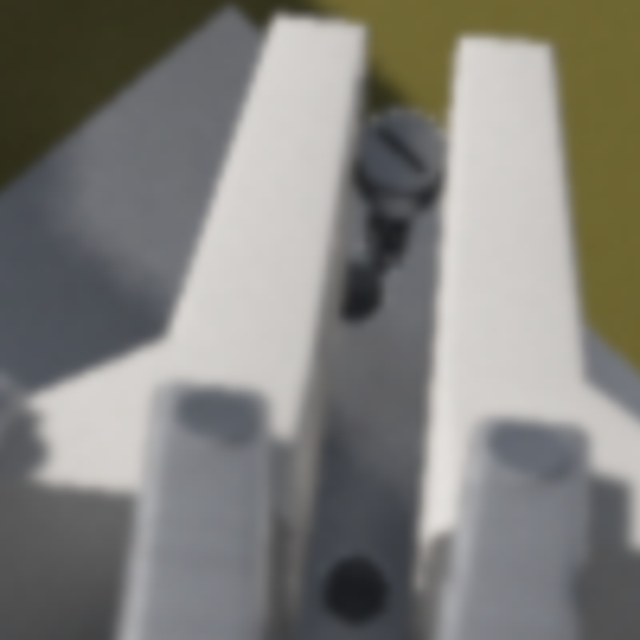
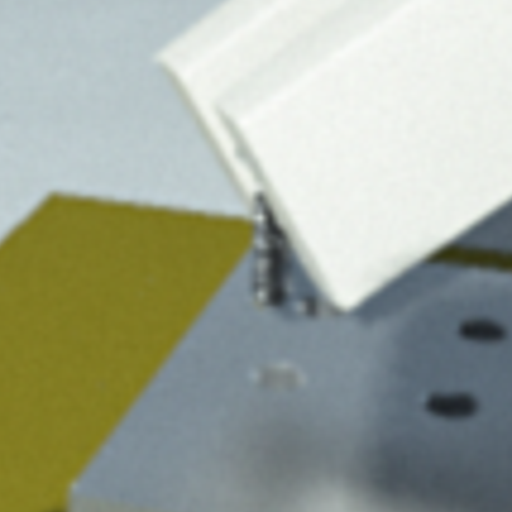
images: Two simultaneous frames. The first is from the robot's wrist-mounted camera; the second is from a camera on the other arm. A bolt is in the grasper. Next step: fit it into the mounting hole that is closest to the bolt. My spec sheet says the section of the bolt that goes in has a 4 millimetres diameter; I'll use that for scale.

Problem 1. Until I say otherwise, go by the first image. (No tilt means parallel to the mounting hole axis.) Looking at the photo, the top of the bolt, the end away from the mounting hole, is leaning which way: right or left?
right
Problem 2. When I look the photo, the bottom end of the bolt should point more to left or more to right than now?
right
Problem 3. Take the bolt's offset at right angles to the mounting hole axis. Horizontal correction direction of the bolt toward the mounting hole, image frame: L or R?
L
